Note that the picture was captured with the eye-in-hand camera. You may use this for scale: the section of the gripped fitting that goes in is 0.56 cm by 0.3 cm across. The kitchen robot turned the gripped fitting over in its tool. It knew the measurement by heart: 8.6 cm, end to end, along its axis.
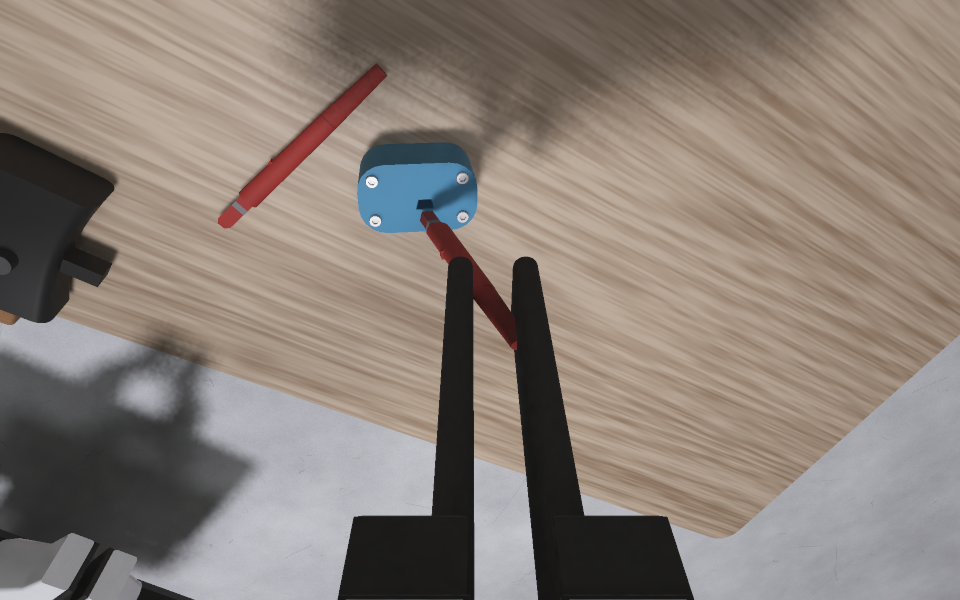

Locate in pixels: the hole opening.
(425, 204)
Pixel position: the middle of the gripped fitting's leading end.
(425, 213)
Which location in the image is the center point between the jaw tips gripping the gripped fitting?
(492, 289)
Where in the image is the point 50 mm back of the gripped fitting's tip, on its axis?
(472, 276)
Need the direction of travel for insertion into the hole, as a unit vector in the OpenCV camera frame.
[-0.11, -0.53, 0.84]
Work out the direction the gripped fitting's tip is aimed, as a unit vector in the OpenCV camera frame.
[-0.33, -0.49, 0.81]
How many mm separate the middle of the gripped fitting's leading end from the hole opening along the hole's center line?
2.9 mm
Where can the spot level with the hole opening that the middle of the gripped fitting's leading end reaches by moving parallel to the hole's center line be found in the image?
(425, 210)
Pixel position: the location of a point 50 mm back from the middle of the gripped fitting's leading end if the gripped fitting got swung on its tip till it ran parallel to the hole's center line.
(433, 283)
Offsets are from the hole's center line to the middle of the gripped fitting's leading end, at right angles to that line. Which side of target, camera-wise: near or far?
Far.
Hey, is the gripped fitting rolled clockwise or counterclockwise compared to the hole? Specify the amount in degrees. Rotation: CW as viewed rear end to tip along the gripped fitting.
0°
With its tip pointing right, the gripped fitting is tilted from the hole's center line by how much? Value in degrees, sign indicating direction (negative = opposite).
-13
